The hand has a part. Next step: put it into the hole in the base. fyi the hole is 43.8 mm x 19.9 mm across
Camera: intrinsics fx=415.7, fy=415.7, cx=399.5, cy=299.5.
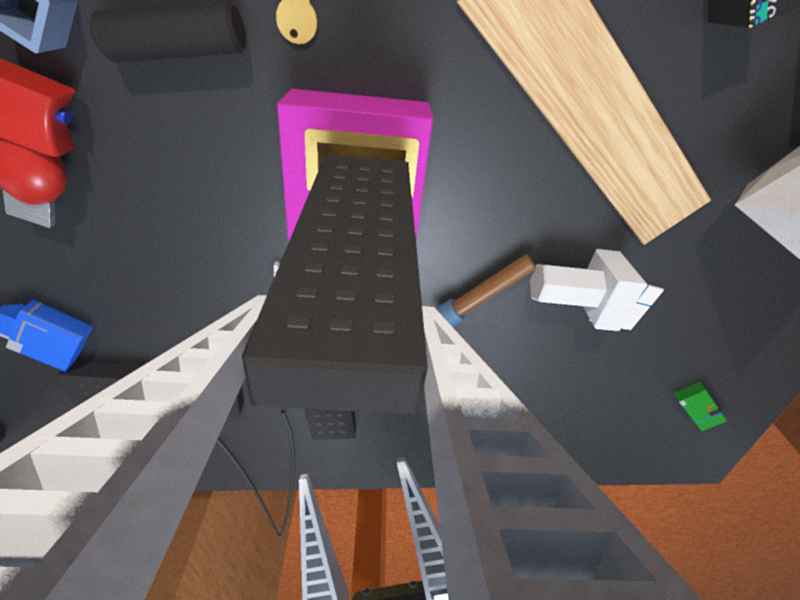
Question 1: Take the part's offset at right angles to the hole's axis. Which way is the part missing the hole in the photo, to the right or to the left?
It's missing it to the right.

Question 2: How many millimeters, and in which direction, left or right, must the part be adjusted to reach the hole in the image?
3.1 mm, left

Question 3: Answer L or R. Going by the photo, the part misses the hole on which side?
R
